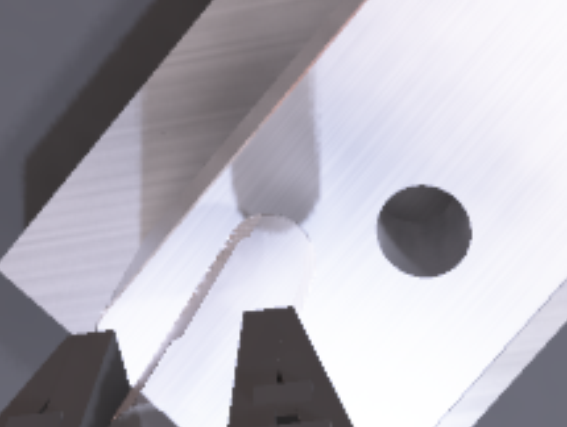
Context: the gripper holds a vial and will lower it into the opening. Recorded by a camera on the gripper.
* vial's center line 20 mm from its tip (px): (240, 319)
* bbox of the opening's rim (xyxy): [376, 185, 471, 277]
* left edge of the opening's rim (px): (376, 229)

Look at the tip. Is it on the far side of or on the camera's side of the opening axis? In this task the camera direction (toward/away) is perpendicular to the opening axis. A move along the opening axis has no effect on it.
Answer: far side

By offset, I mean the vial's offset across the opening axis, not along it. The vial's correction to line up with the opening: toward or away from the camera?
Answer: Toward
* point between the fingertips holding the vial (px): (192, 373)

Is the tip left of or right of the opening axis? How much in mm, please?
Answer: 18.2 mm left
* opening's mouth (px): (423, 231)
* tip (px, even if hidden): (271, 256)
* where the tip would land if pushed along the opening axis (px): (275, 239)

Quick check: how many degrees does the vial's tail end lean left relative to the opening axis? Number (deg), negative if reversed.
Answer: 5.3

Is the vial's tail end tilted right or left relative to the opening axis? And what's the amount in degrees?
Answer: 5.3 degrees left
